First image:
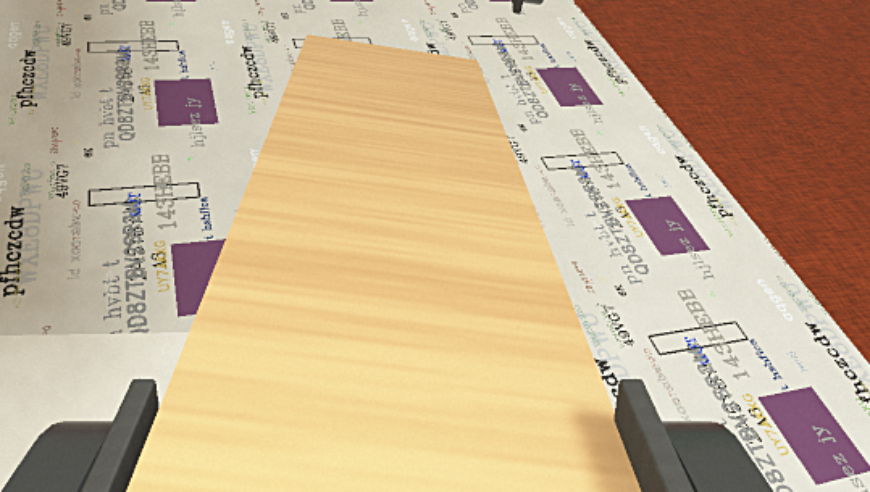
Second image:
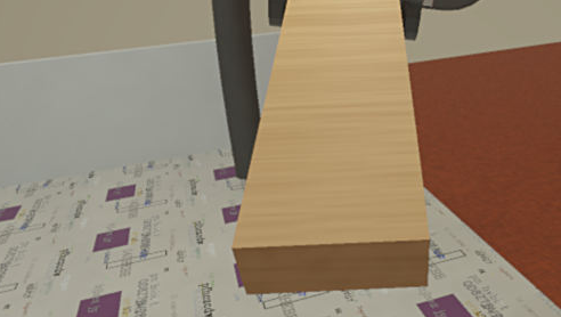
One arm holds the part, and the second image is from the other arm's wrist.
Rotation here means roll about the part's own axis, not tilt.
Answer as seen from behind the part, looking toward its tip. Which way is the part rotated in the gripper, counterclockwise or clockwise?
clockwise
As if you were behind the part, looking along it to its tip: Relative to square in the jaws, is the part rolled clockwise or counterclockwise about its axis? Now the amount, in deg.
9° clockwise
